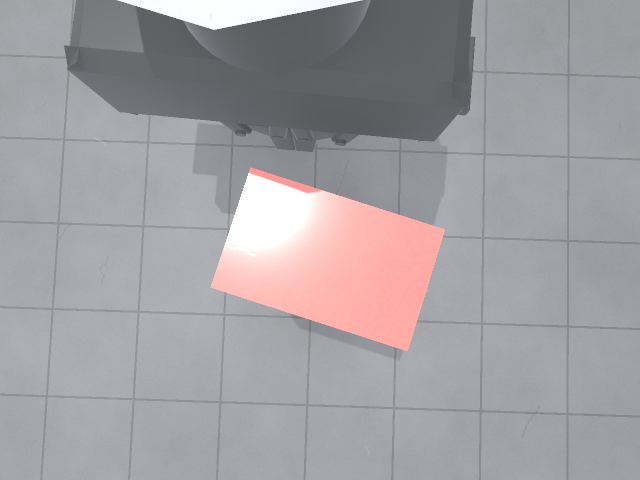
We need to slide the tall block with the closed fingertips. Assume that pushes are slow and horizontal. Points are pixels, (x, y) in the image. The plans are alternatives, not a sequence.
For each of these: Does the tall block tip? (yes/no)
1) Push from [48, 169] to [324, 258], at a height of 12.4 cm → yes
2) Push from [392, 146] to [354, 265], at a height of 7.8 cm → yes
